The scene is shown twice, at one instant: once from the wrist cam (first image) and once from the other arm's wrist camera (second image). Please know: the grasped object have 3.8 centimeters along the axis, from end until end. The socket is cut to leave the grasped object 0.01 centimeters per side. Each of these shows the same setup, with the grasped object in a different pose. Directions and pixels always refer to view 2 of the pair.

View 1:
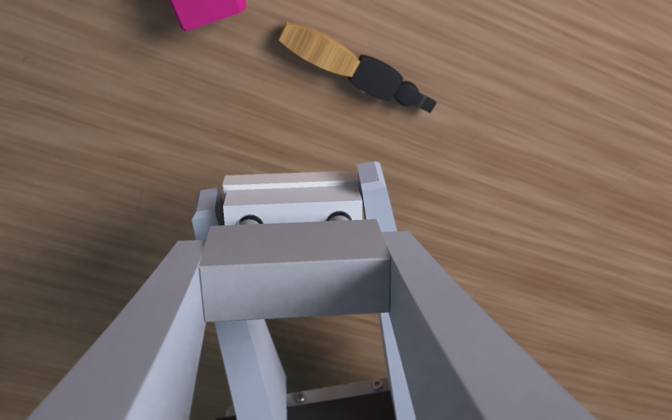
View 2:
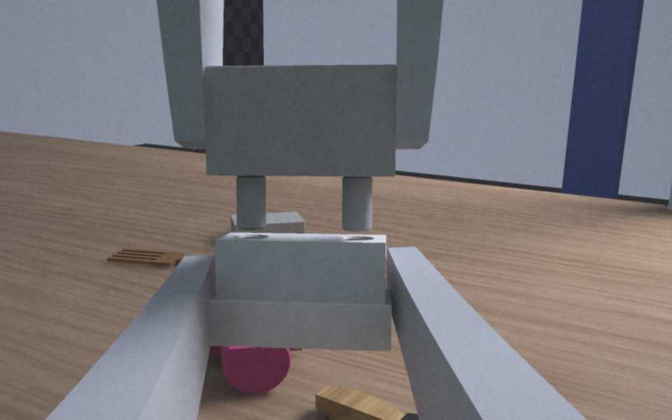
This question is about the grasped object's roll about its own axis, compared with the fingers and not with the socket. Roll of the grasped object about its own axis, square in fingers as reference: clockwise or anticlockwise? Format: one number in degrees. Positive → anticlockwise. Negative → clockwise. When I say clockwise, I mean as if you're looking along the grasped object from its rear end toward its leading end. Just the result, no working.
0

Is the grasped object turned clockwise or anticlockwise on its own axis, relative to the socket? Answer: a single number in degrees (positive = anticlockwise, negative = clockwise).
0

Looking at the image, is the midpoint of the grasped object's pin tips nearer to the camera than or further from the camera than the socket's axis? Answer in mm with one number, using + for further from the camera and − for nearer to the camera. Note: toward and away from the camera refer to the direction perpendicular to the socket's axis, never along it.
0.0

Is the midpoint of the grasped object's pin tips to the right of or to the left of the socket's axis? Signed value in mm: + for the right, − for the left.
0.0

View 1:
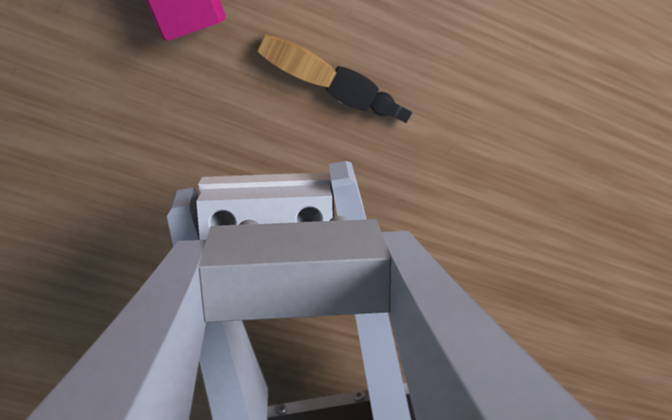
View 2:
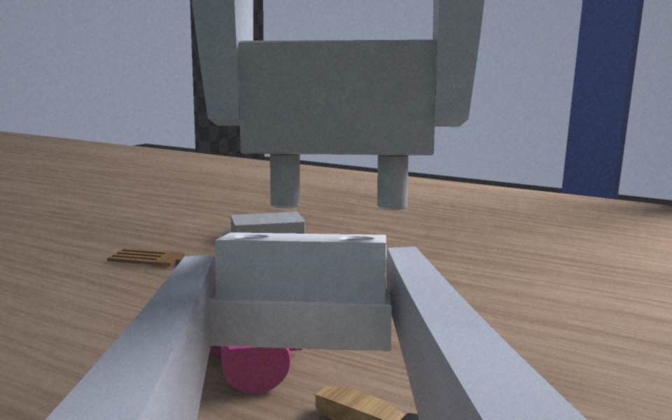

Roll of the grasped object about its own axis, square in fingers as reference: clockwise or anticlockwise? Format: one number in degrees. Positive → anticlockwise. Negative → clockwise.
0

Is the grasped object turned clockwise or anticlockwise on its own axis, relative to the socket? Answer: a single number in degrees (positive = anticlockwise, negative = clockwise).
0

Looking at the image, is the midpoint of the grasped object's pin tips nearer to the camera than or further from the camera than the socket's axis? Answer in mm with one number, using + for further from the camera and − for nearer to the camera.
-1.1

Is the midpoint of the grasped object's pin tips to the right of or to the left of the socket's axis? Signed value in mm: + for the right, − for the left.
8.4
